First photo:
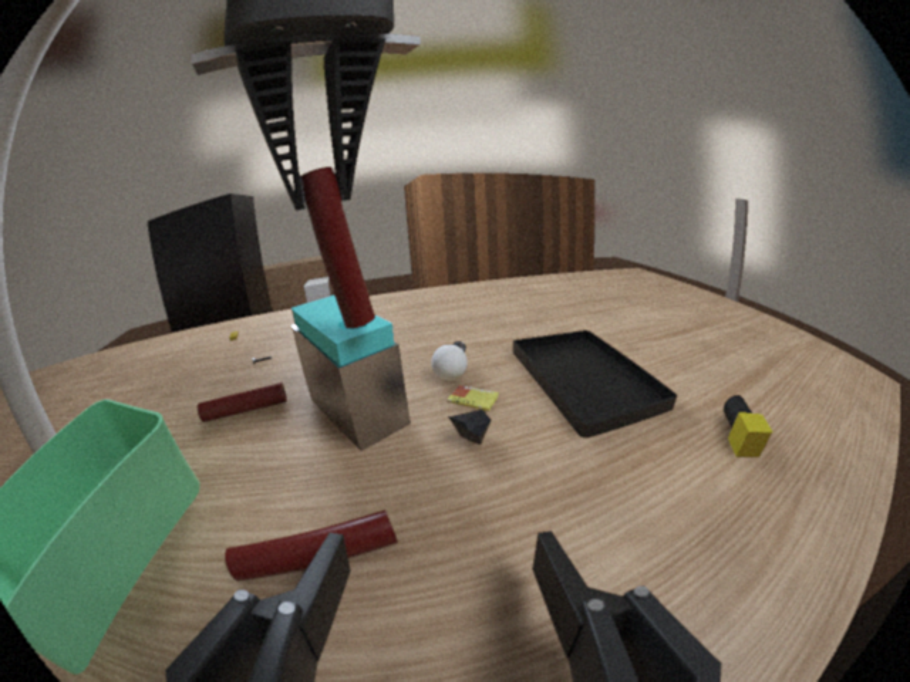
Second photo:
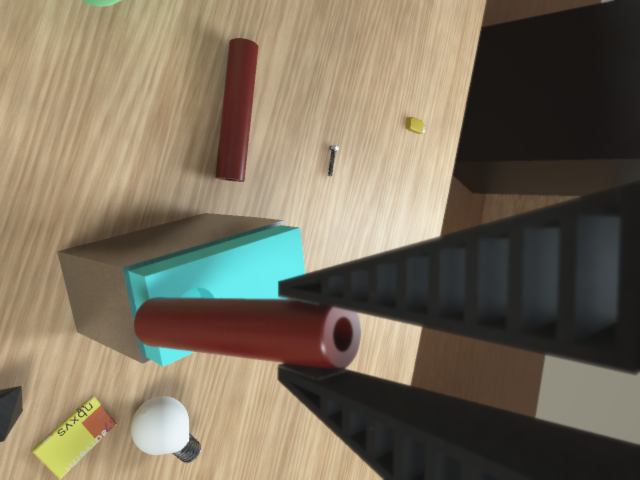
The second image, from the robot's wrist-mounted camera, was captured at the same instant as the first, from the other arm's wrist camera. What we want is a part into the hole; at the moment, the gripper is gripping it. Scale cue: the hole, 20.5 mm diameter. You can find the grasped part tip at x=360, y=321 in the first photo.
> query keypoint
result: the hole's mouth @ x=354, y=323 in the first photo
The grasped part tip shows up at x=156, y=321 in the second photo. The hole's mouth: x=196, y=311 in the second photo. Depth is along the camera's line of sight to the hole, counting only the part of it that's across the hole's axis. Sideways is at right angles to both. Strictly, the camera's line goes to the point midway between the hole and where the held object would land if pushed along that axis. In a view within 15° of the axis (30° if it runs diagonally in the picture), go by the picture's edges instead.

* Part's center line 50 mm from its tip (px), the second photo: x=251, y=328
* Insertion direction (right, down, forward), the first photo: [0.01, 0.90, 0.44]

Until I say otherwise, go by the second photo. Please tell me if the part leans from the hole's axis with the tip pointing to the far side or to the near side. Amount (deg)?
Near side, 1.1°

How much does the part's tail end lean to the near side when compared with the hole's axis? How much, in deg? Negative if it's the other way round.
-1.1
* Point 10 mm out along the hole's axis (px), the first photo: x=352, y=308

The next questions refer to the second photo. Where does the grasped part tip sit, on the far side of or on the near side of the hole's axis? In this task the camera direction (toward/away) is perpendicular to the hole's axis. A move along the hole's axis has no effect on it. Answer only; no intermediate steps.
Near side

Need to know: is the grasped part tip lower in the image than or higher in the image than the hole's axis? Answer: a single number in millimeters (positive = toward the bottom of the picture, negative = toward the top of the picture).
9

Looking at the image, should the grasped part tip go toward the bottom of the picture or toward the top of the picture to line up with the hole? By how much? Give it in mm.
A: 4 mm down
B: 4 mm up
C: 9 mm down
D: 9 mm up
D

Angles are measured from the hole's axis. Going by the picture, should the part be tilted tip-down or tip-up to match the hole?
tip-up

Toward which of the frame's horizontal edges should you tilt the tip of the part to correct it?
Toward the top edge
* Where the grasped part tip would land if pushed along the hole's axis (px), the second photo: x=144, y=316
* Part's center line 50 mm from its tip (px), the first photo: x=332, y=234
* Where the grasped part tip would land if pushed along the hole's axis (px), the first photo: x=362, y=336
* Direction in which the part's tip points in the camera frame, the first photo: [0.21, 0.88, 0.42]
